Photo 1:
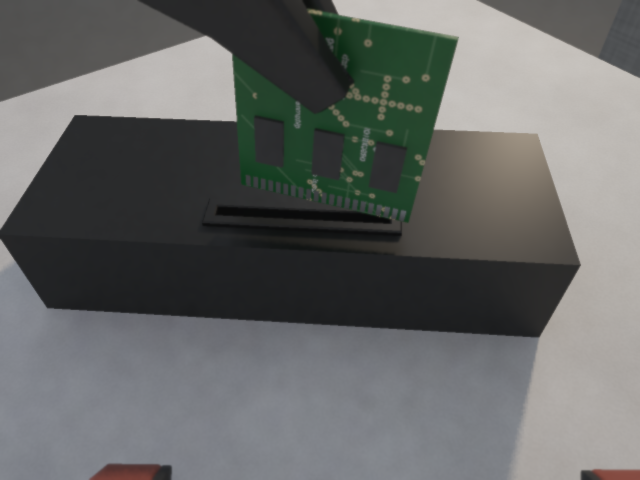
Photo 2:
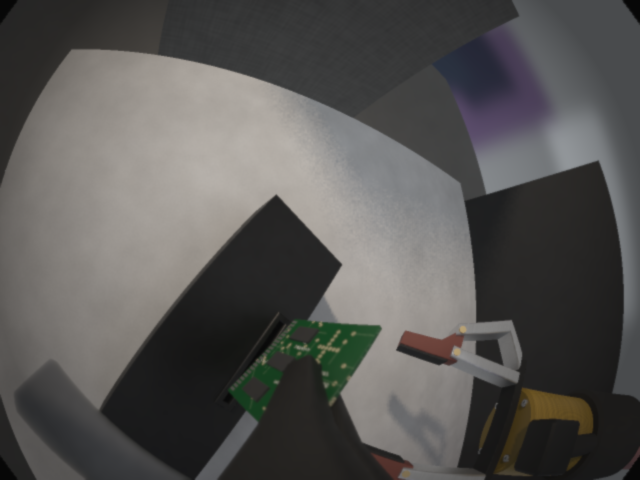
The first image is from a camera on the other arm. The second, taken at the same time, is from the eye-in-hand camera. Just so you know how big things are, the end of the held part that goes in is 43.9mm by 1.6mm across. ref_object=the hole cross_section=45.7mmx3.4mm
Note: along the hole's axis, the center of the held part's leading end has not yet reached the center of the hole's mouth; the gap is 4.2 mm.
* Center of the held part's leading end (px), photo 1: (323, 201)
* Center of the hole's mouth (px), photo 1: (302, 214)
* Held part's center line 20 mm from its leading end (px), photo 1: (329, 139)
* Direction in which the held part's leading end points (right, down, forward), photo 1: [-0.06, 0.65, 0.76]
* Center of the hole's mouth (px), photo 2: (254, 363)
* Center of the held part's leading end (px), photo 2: (263, 354)
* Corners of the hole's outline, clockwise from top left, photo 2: (280, 320), (285, 324), (229, 404), (223, 401)
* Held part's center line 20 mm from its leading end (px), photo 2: (287, 365)
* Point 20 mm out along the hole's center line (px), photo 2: (273, 377)
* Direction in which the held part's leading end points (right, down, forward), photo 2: [-0.61, 0.21, 0.76]
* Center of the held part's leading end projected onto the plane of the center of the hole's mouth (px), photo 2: (260, 352)
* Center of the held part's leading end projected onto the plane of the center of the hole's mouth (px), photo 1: (323, 213)
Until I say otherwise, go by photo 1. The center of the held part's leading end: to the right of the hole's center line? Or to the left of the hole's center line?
Right
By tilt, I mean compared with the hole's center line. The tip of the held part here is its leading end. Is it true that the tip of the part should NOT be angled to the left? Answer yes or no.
yes
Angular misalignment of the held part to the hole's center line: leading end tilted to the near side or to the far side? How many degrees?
Far side, 1°
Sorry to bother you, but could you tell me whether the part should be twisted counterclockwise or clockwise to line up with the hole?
Counterclockwise
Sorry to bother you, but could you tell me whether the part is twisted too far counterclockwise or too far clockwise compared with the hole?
Clockwise
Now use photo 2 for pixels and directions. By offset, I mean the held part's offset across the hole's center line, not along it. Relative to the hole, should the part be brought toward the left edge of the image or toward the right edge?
It should be brought toward the left edge.
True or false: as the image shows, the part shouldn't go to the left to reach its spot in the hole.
False
